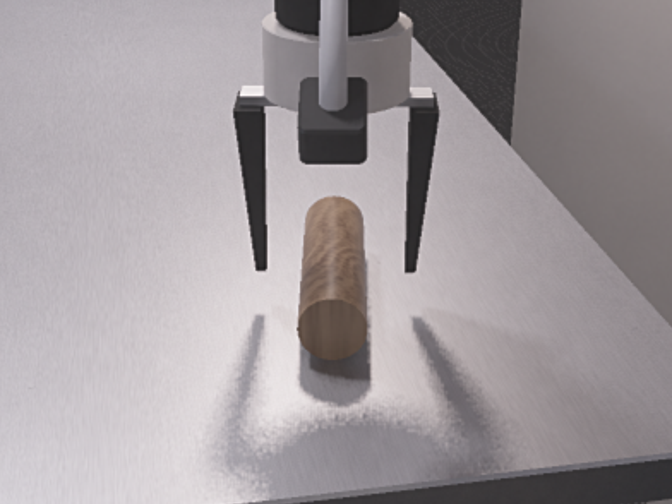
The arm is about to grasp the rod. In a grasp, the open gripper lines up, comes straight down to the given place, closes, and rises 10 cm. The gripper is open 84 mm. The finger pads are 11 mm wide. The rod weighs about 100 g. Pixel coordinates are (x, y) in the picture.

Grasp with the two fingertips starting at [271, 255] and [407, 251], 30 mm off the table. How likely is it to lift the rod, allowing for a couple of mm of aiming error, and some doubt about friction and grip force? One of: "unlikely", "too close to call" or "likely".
too close to call
